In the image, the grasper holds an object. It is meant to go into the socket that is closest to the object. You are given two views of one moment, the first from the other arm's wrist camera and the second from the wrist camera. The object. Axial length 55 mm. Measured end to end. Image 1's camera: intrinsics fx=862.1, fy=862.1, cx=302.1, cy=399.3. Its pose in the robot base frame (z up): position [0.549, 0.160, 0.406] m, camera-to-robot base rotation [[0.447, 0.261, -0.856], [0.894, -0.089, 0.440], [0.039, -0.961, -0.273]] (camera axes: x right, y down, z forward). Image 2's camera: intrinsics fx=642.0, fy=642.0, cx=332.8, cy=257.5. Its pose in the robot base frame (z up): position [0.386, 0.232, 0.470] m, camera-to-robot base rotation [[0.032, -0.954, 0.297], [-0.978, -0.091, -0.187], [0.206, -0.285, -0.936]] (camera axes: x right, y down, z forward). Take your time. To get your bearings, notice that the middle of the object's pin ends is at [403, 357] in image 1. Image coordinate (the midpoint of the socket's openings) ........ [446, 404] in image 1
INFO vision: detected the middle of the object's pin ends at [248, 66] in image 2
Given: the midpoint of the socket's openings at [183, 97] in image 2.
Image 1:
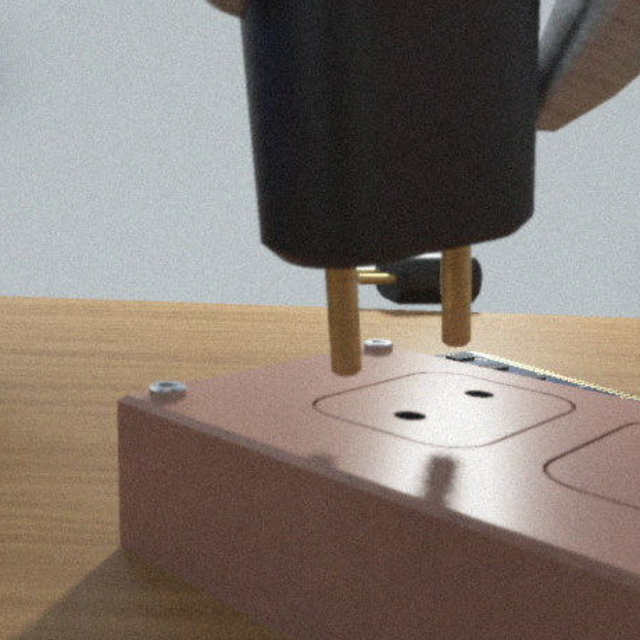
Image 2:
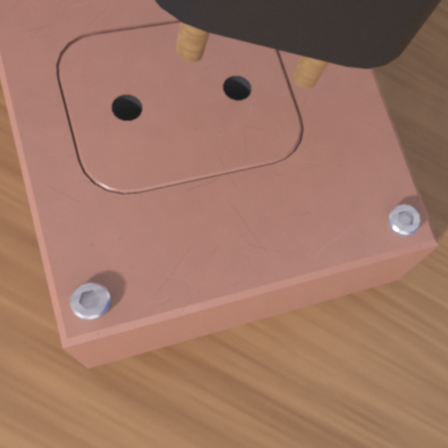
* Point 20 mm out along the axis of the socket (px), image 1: [457, 276]
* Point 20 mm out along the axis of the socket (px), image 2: [181, 24]
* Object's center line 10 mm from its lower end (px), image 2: [264, 26]
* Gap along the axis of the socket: 8.7 mm
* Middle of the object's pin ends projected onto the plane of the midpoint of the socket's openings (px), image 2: [244, 94]
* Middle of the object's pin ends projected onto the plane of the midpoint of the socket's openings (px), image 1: [399, 414]
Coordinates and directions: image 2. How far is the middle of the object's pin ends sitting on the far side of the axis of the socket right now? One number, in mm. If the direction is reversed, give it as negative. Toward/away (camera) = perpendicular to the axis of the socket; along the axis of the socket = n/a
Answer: 1.9
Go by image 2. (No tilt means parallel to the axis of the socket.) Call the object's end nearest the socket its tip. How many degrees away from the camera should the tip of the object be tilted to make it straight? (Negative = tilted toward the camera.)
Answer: 3°
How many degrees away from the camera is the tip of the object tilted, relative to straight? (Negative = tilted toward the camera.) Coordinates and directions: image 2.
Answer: -3°
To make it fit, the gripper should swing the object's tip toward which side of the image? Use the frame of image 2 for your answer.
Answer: Right
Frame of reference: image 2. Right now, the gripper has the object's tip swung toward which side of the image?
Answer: Left
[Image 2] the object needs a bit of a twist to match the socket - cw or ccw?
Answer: ccw
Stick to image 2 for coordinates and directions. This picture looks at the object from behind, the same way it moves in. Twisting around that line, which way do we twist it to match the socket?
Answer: Counterclockwise.
